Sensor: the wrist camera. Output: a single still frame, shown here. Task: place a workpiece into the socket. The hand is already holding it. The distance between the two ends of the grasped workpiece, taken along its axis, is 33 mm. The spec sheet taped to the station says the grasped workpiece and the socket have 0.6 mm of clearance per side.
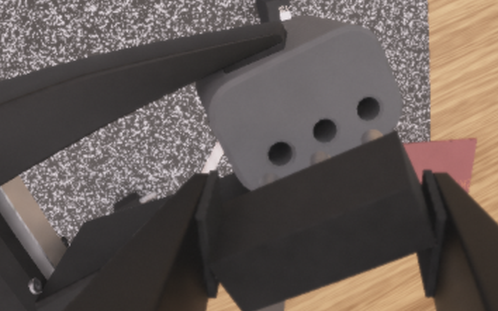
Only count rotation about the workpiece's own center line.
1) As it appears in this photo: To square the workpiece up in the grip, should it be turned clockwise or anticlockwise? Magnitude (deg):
clockwise, 25°
